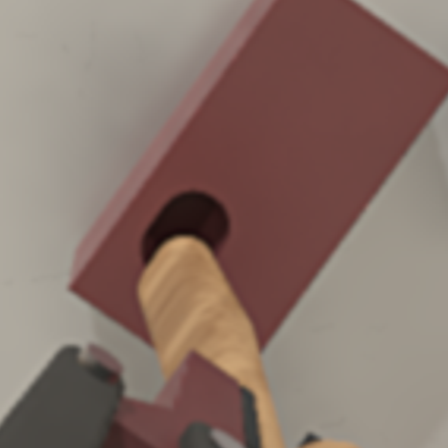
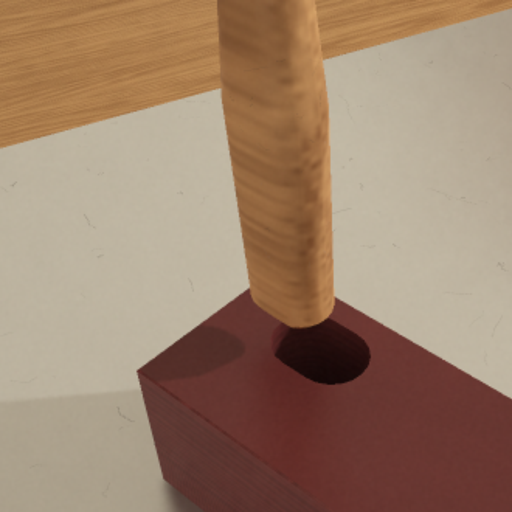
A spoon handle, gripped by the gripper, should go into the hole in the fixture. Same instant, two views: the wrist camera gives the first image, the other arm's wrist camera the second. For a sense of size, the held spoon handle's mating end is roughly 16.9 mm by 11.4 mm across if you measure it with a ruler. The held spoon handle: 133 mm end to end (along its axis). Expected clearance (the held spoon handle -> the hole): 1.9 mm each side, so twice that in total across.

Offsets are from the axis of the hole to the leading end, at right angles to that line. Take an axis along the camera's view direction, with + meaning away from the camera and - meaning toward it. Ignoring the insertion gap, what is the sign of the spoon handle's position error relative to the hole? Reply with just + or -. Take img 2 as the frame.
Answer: +

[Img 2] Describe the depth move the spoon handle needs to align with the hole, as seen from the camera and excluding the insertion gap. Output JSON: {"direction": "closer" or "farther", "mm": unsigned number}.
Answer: {"direction": "closer", "mm": 3.2}

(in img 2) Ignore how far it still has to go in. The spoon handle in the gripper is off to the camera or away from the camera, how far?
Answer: Away from the camera, 3.2 mm.

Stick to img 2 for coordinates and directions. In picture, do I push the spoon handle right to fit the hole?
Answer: Yes

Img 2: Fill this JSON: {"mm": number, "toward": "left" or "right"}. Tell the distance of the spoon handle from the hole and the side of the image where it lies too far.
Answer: {"mm": 5.1, "toward": "left"}

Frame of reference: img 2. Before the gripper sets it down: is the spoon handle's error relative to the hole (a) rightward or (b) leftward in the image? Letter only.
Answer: b

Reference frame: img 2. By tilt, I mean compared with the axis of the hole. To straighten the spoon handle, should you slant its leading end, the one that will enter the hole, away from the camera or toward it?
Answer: toward

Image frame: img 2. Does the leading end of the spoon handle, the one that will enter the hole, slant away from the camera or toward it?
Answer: away

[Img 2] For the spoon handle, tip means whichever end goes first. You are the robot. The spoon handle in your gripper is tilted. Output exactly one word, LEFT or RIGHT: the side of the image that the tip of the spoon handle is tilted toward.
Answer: RIGHT

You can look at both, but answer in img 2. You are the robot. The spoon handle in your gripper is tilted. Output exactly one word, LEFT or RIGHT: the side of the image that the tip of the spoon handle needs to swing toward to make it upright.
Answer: LEFT
